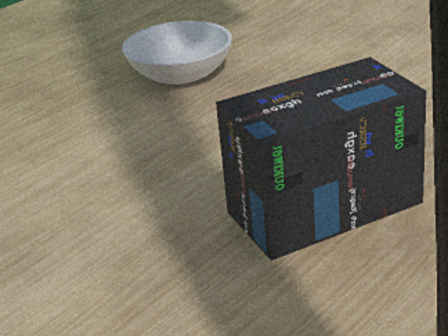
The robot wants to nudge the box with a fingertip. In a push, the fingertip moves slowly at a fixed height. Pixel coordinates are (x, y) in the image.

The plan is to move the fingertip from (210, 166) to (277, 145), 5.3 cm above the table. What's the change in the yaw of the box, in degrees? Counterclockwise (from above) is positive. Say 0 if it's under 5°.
0
